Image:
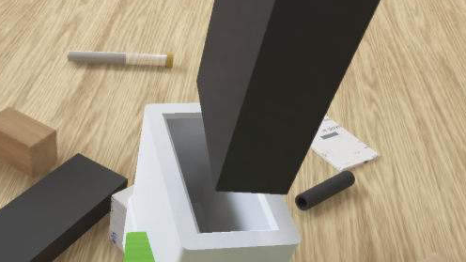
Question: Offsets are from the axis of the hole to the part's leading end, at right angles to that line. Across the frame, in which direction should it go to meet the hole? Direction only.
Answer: left

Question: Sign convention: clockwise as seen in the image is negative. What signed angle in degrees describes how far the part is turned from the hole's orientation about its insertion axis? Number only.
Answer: -7

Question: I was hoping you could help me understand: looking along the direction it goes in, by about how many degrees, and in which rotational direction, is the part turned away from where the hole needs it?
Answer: 7° clockwise

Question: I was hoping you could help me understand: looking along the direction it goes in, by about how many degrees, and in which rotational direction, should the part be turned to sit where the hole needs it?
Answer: 7° counterclockwise
